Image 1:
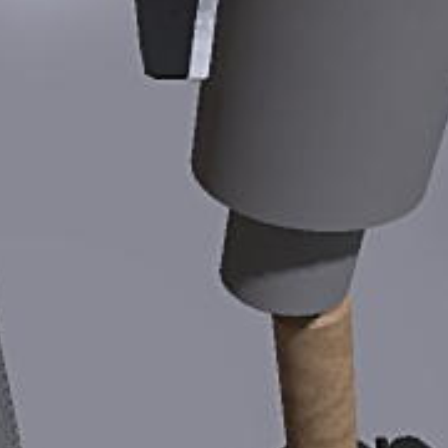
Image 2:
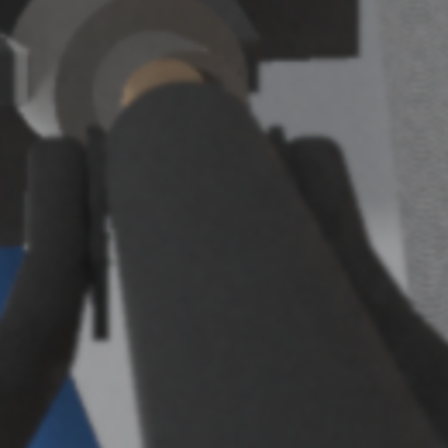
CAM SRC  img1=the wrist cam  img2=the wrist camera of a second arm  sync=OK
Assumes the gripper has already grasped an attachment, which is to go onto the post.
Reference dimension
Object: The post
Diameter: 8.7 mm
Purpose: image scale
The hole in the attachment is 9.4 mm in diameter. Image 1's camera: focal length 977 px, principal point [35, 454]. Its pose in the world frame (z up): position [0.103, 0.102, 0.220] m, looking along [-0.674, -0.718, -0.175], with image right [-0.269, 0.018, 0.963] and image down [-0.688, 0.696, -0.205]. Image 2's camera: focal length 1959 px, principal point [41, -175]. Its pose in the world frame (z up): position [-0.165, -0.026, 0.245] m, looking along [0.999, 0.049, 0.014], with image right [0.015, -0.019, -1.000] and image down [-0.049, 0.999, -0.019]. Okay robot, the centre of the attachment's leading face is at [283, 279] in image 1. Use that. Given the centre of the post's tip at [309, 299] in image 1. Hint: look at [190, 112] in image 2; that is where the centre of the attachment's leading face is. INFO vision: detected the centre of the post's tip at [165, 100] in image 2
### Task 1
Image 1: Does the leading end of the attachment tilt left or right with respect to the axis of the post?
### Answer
left
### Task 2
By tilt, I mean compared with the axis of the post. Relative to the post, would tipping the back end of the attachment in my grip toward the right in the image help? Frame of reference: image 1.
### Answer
No
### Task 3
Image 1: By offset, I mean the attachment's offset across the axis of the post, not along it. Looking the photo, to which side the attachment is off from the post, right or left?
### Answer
Left
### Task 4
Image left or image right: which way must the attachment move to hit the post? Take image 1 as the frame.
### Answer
Image right
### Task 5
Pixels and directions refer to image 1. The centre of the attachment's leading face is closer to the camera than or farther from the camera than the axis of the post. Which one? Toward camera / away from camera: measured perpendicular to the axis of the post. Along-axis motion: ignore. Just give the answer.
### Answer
closer
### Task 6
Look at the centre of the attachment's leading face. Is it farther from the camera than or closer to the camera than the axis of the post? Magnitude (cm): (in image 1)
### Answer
closer, 0.27 cm
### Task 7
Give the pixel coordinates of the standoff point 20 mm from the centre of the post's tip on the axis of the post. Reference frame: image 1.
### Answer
[296, 136]
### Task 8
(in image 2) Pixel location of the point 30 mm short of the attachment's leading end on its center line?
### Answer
[107, 65]
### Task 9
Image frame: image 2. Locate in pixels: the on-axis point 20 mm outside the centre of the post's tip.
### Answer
[154, 66]
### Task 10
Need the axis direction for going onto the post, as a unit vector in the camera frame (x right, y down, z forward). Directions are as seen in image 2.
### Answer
[0.00, 0.05, -1.00]
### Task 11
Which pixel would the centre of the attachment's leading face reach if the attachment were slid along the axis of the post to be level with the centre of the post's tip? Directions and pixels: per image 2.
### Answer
[194, 122]
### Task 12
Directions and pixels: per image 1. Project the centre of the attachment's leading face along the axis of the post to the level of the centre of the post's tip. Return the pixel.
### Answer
[287, 317]
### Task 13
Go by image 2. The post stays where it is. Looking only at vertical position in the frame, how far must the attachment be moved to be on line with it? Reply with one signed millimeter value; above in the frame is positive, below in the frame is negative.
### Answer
+2.3 mm
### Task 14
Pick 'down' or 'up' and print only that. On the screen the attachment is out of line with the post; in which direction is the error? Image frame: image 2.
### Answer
down
